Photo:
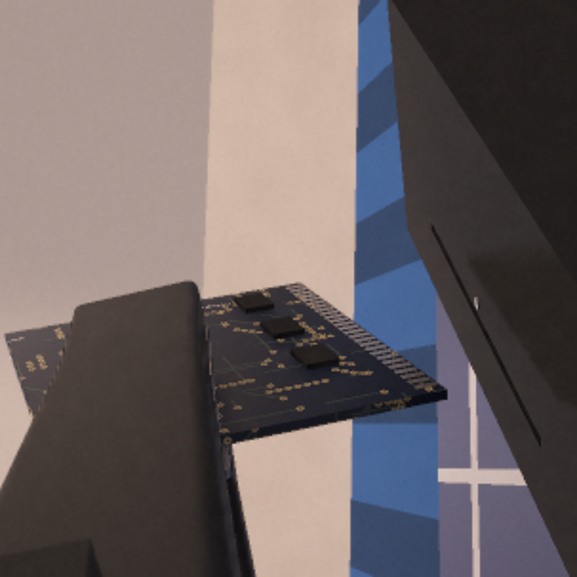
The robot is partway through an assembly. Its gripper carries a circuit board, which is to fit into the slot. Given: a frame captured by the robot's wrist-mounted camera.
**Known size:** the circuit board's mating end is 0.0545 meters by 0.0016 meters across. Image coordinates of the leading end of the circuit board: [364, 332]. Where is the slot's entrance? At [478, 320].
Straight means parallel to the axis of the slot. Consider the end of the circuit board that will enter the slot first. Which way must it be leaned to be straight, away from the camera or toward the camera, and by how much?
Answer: Toward the camera, 18°

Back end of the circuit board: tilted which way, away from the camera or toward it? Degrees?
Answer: Toward the camera, 18°

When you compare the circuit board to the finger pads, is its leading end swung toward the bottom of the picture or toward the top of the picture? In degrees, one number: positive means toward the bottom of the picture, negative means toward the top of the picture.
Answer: 9

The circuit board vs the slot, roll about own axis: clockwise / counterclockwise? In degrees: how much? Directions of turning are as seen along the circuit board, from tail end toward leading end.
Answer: Counterclockwise, 19°

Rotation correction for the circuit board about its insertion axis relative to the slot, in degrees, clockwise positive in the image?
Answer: +19

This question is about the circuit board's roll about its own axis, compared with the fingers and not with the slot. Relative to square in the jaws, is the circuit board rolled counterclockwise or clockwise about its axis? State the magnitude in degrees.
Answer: Counterclockwise, 1°

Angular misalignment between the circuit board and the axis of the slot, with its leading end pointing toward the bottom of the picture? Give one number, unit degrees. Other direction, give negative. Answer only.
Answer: 1

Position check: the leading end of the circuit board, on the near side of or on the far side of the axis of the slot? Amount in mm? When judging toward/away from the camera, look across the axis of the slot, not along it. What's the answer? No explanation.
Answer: Far side, 2 mm
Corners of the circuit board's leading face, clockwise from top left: [302, 283], [445, 387], [445, 397], [303, 291]
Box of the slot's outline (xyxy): [431, 221, 540, 446]
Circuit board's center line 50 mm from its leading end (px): [76, 385]
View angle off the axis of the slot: 78°
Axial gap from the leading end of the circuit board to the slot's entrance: 18 mm
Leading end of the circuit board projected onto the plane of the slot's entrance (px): [472, 308]
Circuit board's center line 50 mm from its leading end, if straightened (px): [80, 393]
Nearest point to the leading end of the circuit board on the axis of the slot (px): [368, 343]
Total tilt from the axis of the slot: 18°
